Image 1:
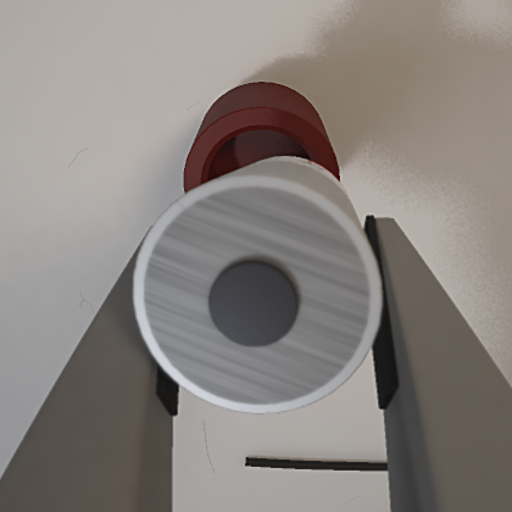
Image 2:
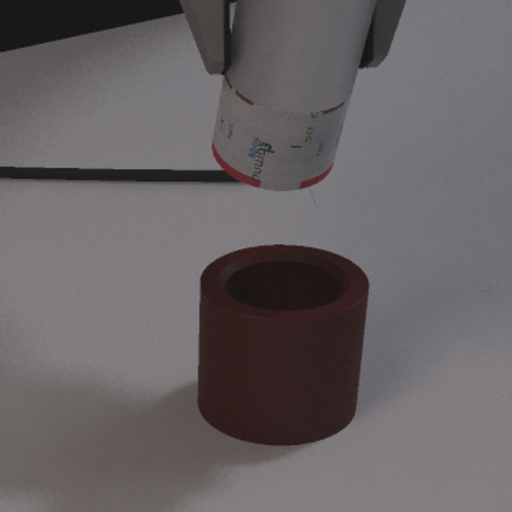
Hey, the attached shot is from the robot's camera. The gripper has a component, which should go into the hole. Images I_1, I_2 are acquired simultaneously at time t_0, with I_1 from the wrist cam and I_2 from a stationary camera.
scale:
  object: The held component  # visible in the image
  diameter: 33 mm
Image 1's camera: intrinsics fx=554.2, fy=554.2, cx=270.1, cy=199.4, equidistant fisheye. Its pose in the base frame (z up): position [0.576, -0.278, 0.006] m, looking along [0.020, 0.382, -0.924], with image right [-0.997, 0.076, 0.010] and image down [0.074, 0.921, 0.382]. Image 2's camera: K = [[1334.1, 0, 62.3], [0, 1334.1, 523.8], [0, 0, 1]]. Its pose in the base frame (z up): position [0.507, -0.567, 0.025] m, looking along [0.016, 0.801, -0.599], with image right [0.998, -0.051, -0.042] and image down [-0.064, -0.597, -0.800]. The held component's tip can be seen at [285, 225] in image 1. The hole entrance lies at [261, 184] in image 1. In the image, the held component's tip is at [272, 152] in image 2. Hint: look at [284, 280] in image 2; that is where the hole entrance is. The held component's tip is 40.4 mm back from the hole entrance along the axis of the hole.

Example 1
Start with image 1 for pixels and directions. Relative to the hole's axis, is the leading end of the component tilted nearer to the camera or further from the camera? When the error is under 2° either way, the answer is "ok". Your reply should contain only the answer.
Further
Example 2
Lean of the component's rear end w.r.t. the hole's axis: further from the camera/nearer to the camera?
Nearer
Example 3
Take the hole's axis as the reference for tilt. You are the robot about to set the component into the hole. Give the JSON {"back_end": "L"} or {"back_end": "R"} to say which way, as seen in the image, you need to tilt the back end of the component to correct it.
{"back_end": "R"}
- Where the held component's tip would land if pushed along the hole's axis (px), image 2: [265, 288]
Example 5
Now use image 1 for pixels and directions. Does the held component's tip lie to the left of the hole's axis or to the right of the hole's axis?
Right
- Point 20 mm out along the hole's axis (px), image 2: [288, 215]
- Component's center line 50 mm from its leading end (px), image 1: [263, 280]
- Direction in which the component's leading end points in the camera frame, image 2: [-0.06, 0.60, 0.79]
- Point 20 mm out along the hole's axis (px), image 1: [261, 210]
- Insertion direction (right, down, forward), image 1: [-0.01, -0.38, 0.92]
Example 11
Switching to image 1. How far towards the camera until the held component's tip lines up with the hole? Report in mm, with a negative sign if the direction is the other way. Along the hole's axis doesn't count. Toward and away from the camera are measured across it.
-4.6
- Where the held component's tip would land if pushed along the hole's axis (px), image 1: [280, 169]
